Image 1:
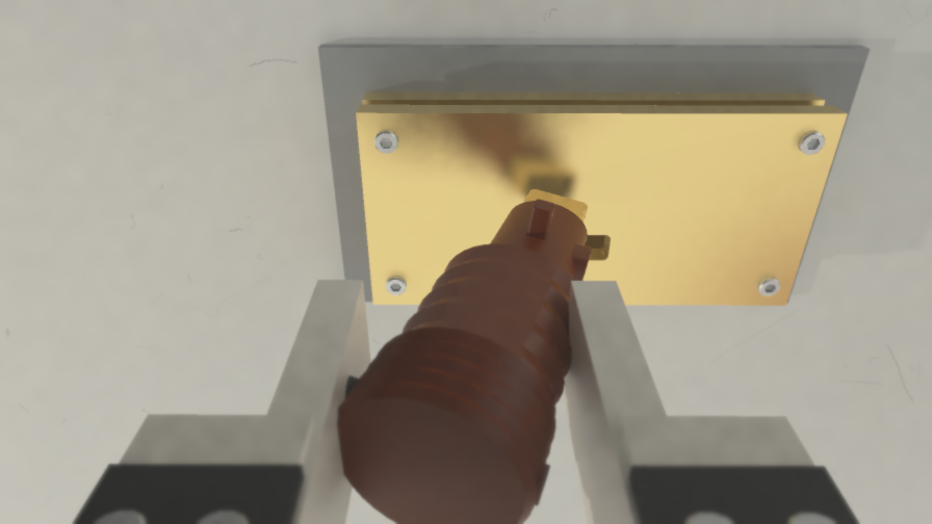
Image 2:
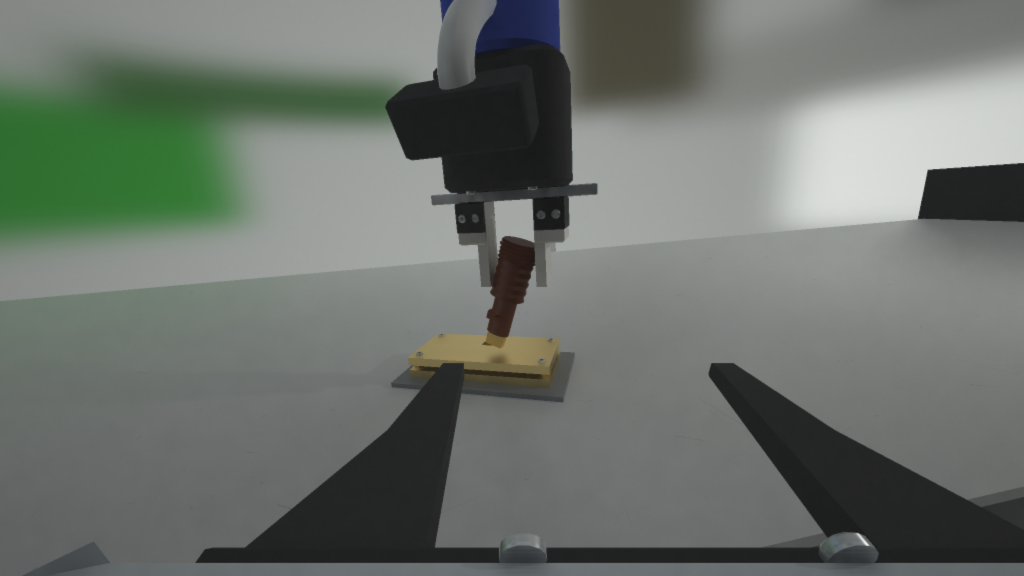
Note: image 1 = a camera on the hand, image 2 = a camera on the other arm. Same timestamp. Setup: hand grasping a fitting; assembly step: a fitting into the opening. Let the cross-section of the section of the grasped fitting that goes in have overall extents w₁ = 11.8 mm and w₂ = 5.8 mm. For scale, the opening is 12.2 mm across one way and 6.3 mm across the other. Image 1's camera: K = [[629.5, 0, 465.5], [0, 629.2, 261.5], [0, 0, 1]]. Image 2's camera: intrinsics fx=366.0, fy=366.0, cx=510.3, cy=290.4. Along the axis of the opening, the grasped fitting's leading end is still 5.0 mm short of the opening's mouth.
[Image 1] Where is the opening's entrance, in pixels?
[580, 247]

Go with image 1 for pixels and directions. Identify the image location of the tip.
[556, 208]

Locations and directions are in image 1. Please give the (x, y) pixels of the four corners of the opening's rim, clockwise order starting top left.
[553, 234], [611, 235], [607, 260], [551, 260]

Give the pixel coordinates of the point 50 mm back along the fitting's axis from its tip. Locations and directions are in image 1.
[480, 363]

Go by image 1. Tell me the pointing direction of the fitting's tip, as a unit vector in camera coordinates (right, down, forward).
[0.32, -0.48, 0.82]

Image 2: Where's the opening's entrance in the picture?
[491, 343]

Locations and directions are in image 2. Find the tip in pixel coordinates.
[494, 343]

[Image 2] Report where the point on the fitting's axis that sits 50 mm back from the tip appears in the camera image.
[513, 272]

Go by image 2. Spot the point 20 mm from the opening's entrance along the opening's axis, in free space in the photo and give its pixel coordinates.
[489, 316]

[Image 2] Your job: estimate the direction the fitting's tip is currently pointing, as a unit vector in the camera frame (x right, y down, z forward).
[-0.24, 0.91, 0.33]

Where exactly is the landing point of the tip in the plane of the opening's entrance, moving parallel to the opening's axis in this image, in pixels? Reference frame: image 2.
[495, 351]

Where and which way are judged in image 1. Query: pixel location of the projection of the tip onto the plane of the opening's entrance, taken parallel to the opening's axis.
[553, 197]

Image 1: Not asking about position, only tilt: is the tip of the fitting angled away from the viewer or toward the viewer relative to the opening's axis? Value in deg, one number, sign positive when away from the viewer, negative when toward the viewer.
7

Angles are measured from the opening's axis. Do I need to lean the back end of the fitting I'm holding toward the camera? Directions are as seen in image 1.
No.

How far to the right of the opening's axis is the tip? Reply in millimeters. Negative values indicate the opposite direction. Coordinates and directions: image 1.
-2.4

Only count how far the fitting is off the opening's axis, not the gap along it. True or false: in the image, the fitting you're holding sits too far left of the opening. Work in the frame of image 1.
True

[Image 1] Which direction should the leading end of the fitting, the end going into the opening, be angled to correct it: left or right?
left

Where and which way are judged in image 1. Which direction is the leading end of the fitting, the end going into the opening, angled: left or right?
right

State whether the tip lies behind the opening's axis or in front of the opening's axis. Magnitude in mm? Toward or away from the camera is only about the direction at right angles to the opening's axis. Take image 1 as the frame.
in front, 13.4 mm

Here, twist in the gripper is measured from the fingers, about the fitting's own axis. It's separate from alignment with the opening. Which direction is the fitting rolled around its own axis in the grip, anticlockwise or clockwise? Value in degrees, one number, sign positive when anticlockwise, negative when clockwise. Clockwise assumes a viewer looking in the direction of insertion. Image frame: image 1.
-8

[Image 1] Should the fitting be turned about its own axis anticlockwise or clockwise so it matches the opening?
anticlockwise

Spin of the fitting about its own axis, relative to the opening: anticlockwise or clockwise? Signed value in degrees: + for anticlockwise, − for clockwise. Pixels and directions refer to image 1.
-8
